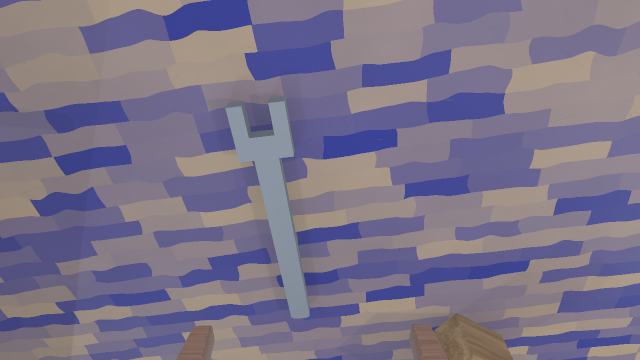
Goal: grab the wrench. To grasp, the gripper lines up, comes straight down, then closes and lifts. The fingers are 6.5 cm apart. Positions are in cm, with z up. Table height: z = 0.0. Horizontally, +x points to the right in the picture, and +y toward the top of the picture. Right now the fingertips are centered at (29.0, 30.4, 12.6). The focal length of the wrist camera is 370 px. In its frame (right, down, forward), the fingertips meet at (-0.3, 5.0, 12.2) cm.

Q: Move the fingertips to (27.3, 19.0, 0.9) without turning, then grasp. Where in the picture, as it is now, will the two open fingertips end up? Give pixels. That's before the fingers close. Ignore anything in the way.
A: (249, 294) and (335, 294)

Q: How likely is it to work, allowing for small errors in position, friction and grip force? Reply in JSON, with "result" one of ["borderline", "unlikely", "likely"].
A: {"result": "borderline"}

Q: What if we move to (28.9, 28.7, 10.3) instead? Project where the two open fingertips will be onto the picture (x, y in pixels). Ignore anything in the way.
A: (230, 309) and (390, 308)

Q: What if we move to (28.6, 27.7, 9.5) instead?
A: (229, 311) and (378, 310)

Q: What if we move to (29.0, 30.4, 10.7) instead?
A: (224, 289) and (399, 288)

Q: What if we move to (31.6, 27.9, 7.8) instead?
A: (300, 277) and (437, 277)

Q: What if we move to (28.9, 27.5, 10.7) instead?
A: (231, 336) and (388, 335)

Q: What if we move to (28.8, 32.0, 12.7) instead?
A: (197, 301) and (412, 300)
